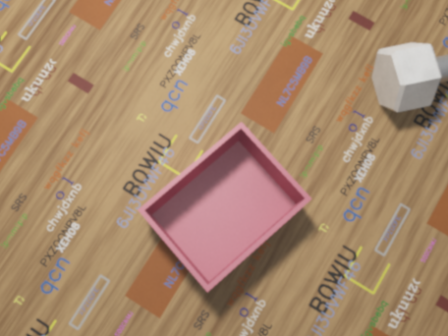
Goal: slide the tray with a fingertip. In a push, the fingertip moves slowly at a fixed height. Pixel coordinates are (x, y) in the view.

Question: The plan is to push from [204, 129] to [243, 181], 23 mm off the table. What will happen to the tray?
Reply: It slides, and turns clockwise by about 30° (seen from above).
